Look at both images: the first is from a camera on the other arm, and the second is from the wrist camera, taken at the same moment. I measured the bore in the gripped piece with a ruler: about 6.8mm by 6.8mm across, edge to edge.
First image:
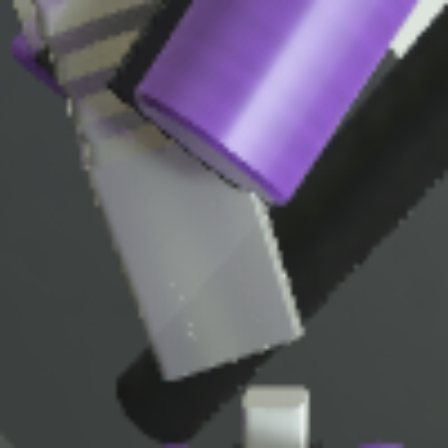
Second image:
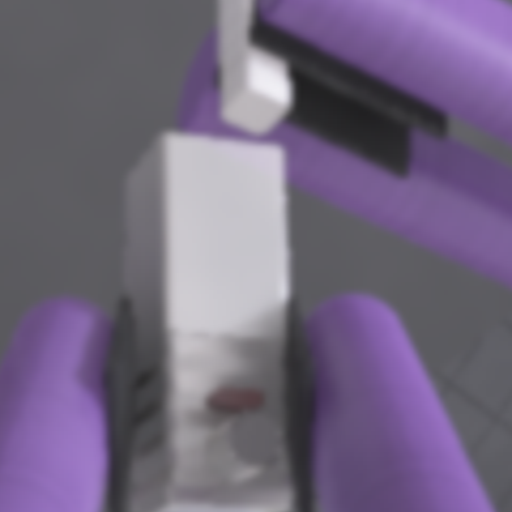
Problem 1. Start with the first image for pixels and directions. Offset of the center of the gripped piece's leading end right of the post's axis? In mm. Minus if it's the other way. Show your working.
Leading end at (224, 329), post at (274, 397)
Gap along the axis ≈ 6.0 mm
Pushed straight on, it lands at (227, 383)
Its miss has a component of 46.5 px left
Scale that way ≈ 9.47 px/mm
Offset = 46.5 / 9.47 = 4.9 mm
Answer: -4.9

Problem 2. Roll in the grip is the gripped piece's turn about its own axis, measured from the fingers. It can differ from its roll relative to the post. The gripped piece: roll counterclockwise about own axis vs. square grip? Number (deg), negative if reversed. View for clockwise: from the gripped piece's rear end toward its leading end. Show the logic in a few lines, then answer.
Across its leading end, its midline runs from (157, 353) to (292, 306)
Square in the fingers, that would run from (163, 362) to (284, 298)
So it's rolled about 20° clockwise
Answer: -20

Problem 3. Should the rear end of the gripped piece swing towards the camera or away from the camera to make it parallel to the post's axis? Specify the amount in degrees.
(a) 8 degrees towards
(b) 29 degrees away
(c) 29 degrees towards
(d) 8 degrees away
d

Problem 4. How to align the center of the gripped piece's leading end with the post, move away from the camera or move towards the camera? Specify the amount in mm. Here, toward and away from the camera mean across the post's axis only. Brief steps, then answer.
The first image: leading end at (224, 329), post at (274, 397)
The second image: leading end at (202, 164), post at (254, 111)
Let g be the gap along the axis, d the offset away from the first image's camera, and s the offset to the right in the first image
s ≈ -4.9 mm
In the first image it looks 7.2 mm out along the axis: 0.93 g + 0.36 d + 0.01 s = 7.2
In the second image it looks -6.4 mm across the axis (right is positive): -0.87 d + 0.48 s = -6.4
Solving: g = 6.0 mm, d = 4.7 mm
Answer: 4.7 mm towards

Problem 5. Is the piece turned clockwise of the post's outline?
No.

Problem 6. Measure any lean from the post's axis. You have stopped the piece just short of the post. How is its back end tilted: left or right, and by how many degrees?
Left, 15°

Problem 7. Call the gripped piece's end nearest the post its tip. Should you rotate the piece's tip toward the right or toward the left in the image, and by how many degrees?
Toward the left, 15°

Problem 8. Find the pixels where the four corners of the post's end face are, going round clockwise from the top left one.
(247, 386), (307, 386), (302, 409), (240, 408)

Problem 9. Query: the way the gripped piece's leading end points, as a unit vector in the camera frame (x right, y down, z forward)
[0.28, 0.78, 0.56]

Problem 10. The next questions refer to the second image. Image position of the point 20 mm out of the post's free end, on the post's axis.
(259, 246)

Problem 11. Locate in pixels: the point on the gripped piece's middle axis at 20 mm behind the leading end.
(206, 326)

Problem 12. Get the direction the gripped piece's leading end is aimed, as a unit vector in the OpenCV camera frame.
[-0.02, -0.97, 0.25]

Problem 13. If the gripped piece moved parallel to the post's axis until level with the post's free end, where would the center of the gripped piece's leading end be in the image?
(202, 125)
